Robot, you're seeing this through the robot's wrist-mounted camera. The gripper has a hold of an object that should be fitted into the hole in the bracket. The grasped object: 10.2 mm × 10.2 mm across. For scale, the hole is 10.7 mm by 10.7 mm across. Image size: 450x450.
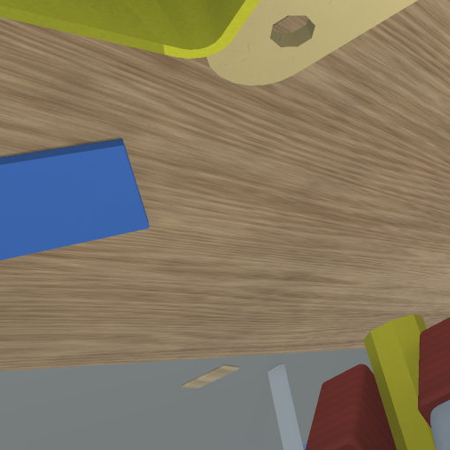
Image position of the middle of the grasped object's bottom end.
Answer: (393, 328)

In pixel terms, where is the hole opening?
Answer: (292, 31)

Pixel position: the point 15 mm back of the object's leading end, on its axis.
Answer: (423, 418)

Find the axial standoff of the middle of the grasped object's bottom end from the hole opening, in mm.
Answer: 75.9 mm

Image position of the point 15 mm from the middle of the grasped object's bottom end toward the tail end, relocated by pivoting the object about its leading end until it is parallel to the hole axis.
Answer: (423, 417)

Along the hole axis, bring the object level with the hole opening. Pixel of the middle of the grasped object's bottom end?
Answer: (292, 31)
